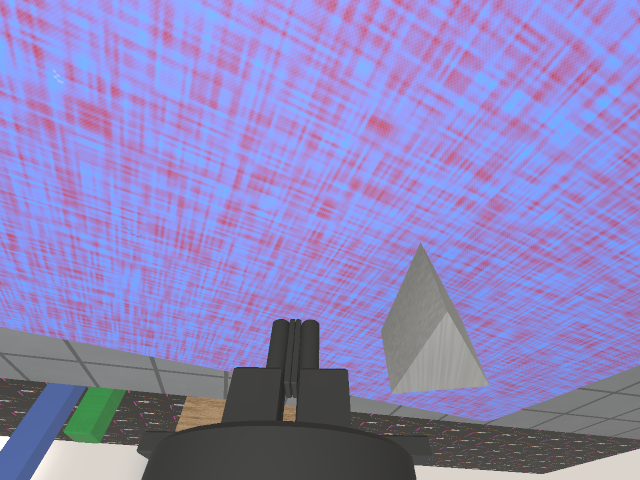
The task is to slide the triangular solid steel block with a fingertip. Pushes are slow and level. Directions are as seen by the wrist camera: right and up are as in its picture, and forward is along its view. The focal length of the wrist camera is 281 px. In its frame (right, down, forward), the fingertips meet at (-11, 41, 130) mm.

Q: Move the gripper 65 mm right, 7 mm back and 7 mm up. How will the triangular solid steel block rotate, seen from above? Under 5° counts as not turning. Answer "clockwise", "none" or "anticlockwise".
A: clockwise

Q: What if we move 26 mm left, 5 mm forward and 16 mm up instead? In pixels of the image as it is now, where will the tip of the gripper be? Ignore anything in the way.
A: (242, 292)

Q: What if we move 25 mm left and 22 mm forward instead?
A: (252, 315)
